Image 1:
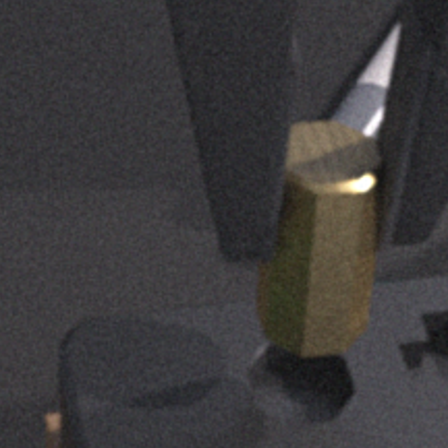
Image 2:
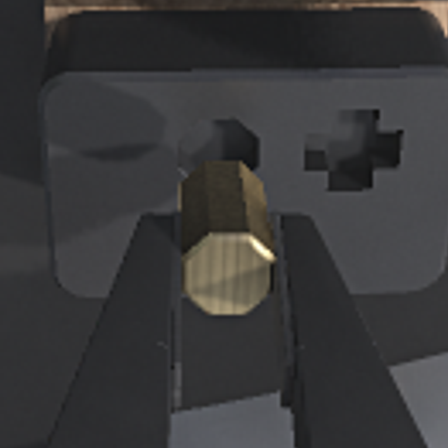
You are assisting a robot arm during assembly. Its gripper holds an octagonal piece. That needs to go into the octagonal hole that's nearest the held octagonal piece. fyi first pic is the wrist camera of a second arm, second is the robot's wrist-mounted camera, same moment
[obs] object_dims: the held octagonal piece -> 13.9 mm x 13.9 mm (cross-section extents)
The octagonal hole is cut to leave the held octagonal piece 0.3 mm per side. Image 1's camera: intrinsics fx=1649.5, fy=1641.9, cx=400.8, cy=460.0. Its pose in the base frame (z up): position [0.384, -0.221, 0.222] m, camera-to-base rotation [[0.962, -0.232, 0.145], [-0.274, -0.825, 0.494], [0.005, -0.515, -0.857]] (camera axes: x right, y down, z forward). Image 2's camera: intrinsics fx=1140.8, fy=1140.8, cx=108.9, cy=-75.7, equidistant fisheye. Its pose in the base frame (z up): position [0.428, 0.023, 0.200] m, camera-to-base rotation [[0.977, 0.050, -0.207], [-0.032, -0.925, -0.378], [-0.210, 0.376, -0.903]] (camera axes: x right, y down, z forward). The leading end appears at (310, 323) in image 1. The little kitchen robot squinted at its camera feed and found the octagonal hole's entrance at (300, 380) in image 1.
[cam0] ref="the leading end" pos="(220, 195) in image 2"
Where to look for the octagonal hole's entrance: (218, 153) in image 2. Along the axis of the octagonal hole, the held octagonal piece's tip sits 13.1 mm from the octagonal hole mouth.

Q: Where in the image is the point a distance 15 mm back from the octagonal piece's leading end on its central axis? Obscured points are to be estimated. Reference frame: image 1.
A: (319, 236)

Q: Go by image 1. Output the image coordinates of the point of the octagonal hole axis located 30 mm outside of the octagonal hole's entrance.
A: (326, 242)

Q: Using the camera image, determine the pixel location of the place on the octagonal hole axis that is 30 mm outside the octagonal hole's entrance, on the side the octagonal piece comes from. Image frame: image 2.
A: (223, 257)

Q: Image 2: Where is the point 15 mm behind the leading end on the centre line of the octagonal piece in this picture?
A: (224, 236)

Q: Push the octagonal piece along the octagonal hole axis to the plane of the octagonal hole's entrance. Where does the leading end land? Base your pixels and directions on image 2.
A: (218, 153)

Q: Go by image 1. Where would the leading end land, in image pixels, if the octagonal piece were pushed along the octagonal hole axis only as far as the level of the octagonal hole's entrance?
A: (300, 380)

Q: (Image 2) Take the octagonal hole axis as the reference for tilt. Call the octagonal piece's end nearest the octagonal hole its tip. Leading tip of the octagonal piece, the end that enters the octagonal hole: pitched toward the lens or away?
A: Away

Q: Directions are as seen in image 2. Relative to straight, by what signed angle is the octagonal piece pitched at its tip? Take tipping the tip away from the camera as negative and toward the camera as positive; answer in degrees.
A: -10°

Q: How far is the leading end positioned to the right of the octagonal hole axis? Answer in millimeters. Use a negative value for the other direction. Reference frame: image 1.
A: 0.0
